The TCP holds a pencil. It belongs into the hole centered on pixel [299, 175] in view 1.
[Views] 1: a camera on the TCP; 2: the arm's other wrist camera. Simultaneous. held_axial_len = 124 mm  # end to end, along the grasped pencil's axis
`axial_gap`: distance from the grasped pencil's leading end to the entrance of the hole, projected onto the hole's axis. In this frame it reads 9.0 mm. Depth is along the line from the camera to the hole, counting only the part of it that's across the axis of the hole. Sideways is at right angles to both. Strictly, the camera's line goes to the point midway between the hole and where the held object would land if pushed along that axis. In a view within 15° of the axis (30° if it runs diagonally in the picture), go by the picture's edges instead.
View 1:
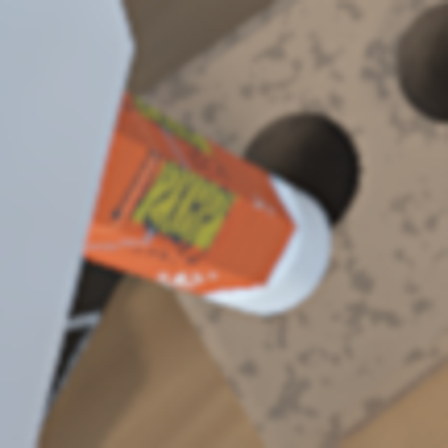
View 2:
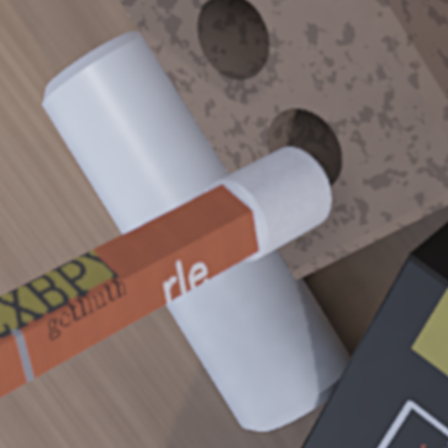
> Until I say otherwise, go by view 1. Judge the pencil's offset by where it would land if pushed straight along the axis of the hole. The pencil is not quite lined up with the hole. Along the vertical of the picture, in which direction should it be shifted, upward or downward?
Upward

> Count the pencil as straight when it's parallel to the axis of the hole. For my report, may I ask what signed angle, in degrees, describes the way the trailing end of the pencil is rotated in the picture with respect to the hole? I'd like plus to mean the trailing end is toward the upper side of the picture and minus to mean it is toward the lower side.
+8°
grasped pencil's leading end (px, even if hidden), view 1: (274, 251)
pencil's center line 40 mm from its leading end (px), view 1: (128, 185)
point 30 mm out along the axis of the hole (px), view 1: (206, 179)
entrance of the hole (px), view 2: (304, 150)
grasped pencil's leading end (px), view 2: (304, 184)
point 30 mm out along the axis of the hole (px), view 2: (150, 251)
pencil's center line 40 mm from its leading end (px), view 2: (31, 330)
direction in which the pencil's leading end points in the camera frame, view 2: [0.75, -0.41, 0.53]
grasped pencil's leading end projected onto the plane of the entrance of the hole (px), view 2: (345, 155)
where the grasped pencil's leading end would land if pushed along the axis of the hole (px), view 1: (299, 247)

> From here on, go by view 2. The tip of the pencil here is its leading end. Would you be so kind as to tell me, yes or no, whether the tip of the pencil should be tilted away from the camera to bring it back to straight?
Yes

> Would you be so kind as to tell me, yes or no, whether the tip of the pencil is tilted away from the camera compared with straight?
No

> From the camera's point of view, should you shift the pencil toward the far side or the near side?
The far side

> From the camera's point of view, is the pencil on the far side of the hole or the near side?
The near side

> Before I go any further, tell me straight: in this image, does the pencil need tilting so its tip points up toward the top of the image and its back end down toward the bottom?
Yes
